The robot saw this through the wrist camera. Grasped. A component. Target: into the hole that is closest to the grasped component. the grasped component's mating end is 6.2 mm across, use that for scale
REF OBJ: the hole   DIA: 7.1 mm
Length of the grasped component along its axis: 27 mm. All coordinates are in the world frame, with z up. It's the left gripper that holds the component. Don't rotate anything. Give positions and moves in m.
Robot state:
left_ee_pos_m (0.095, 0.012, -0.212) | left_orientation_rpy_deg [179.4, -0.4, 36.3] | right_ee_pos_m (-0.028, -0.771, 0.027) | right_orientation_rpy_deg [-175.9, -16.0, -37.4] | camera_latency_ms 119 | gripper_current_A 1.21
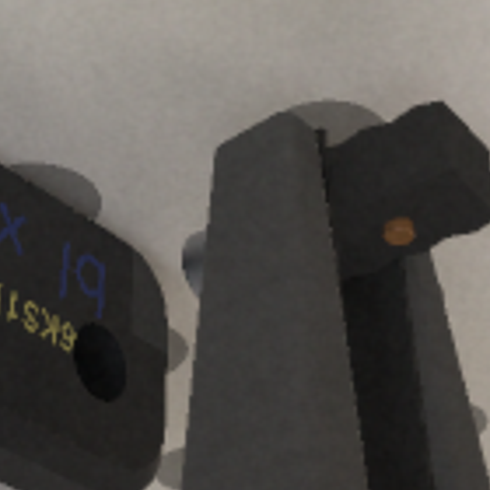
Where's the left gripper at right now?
(0.095, 0.012, -0.212)
